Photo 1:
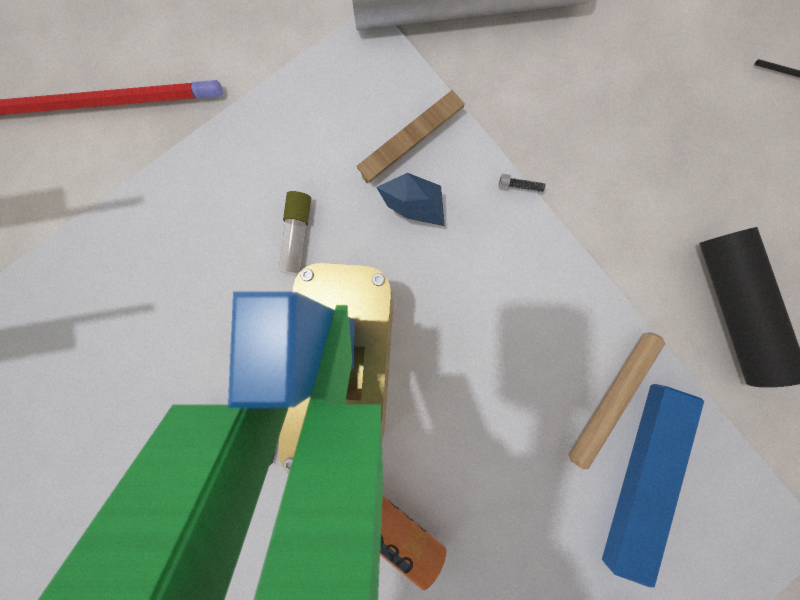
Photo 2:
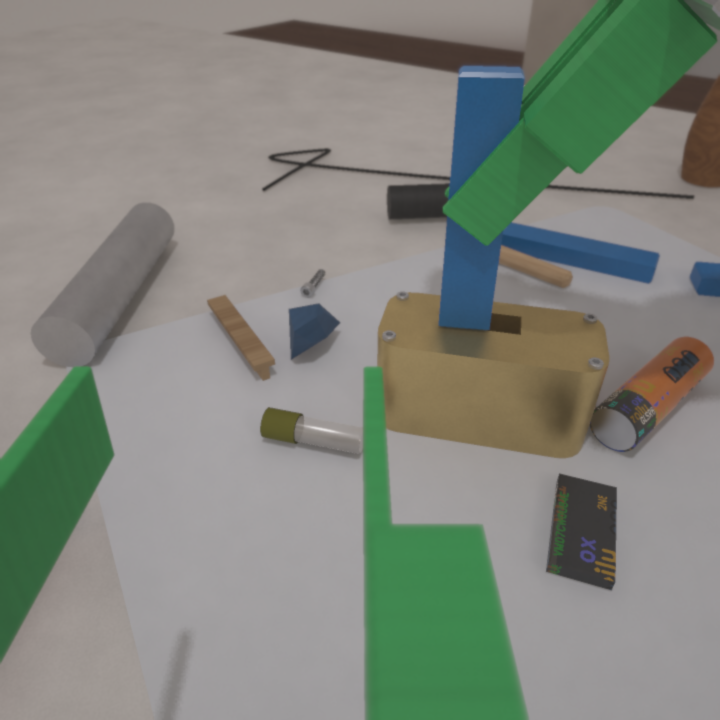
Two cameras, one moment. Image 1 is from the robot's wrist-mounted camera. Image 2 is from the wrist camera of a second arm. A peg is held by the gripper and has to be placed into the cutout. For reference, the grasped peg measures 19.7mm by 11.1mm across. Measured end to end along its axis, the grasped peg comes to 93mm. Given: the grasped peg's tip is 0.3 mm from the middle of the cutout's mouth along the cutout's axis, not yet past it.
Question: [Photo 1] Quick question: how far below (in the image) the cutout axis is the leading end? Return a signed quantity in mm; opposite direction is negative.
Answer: -11.9
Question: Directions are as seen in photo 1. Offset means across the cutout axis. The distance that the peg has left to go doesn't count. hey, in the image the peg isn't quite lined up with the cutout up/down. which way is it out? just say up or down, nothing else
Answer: up
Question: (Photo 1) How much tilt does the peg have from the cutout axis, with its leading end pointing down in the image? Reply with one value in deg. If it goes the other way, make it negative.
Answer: 1
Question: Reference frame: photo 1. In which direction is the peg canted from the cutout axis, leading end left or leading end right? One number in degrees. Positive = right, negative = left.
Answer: -1
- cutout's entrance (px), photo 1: (347, 372)
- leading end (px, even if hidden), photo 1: (340, 343)
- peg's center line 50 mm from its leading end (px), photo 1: (314, 345)
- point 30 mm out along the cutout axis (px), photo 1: (333, 381)
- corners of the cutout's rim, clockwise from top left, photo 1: (333, 344), (364, 346), (360, 400), (328, 398)
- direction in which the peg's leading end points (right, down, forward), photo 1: [-0.01, 0.10, 0.99]
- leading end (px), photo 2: (463, 322)
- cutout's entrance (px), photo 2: (493, 322)
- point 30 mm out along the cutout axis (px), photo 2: (504, 255)
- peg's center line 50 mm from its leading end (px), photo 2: (476, 202)
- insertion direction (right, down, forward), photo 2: [0.00, 0.79, 0.62]
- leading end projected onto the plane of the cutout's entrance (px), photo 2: (463, 323)
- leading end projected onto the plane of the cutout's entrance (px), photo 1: (341, 343)
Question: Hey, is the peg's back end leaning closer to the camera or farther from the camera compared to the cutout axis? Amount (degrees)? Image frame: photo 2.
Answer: farther, 1°
